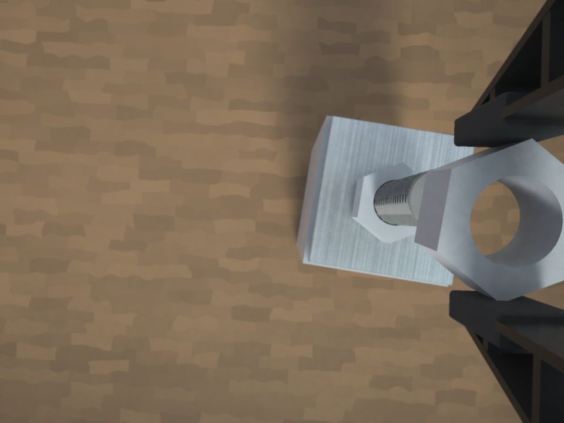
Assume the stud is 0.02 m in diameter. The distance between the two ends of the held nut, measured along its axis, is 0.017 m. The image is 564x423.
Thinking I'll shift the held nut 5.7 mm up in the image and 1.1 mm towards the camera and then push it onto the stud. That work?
No. Swing the held nut's tail end 3° up in the image, pivoting on its leading end. Then make that move, and push it straight on.

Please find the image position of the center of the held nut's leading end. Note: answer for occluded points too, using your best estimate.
(480, 216)

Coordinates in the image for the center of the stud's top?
(438, 198)

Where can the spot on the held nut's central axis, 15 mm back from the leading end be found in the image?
(511, 221)

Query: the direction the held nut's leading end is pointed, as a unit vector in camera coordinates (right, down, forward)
[0.01, -0.05, 1.00]

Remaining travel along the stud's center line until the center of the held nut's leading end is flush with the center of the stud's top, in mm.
26.4 mm

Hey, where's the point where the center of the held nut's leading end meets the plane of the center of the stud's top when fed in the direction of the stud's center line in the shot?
(442, 216)

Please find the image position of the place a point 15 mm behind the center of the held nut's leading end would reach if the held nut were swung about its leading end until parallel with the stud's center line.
(511, 217)
